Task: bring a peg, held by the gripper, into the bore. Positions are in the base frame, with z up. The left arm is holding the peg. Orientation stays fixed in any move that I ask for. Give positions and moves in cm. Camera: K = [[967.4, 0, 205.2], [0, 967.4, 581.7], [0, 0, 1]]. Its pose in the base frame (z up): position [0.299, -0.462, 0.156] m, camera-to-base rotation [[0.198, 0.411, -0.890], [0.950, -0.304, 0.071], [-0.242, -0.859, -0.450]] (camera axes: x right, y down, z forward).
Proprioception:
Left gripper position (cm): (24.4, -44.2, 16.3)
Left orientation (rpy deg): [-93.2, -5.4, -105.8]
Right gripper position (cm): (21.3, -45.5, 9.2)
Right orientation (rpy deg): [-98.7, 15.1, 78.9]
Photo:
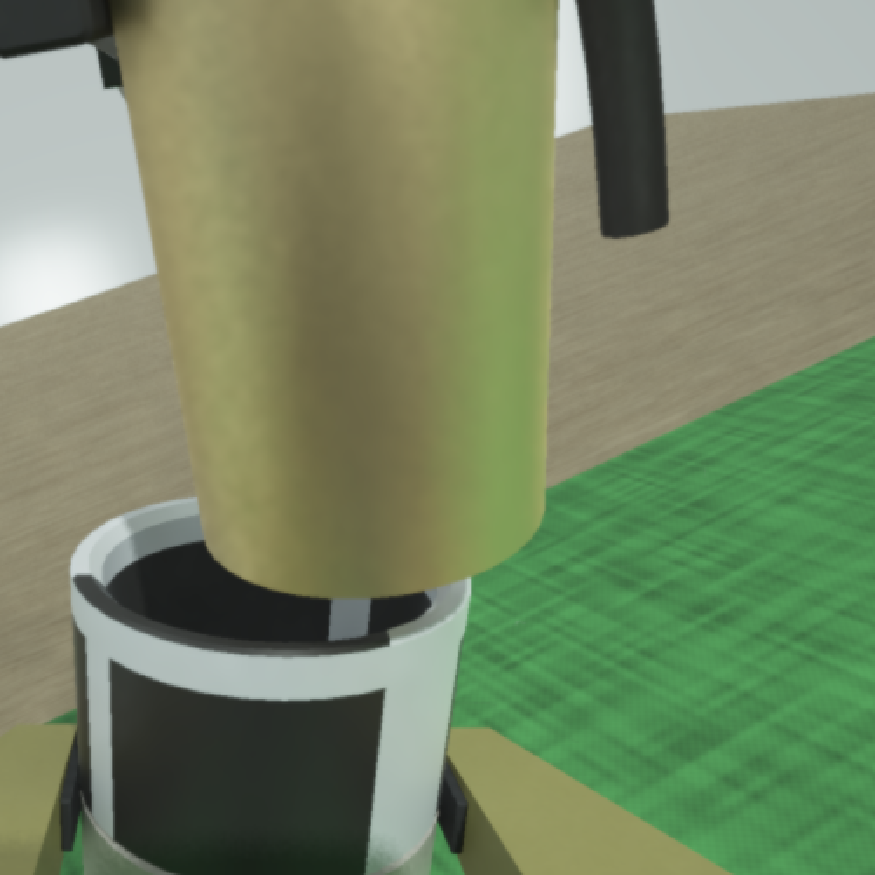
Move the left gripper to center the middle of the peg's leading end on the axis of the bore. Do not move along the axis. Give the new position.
(23.2, -44.6, 16.4)

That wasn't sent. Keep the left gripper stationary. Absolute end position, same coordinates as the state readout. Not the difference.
(24.4, -44.2, 16.3)
